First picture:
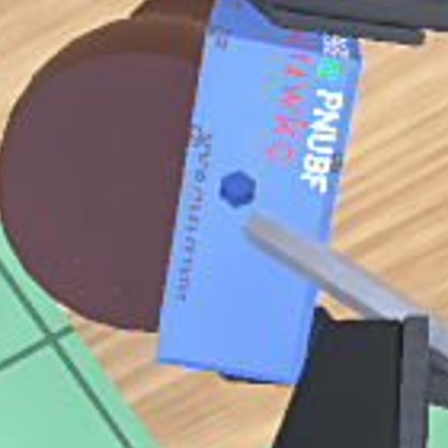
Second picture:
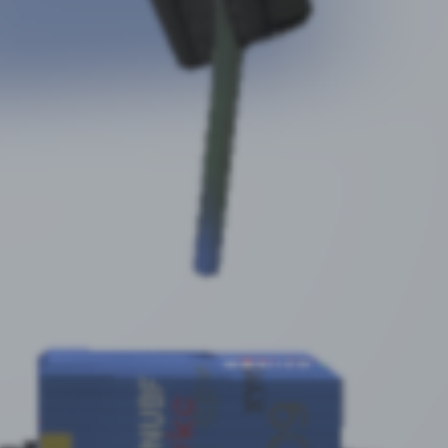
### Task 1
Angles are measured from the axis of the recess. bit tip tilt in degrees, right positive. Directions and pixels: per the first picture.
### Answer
-33.9

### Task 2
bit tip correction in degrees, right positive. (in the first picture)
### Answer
33.9

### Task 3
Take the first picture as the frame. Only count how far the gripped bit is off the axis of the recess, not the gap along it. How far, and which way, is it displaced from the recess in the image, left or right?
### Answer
2.3 mm right

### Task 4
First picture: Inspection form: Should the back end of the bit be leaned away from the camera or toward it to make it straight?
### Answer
The back end should be leaned 2.3° toward the camera.
